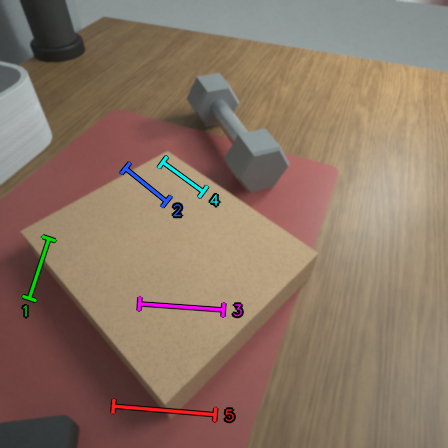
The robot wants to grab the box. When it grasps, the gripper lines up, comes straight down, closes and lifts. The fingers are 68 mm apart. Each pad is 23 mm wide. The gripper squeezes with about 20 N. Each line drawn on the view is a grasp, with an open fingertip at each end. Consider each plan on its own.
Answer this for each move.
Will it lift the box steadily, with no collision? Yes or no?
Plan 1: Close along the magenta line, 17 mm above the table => No
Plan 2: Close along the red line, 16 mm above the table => No
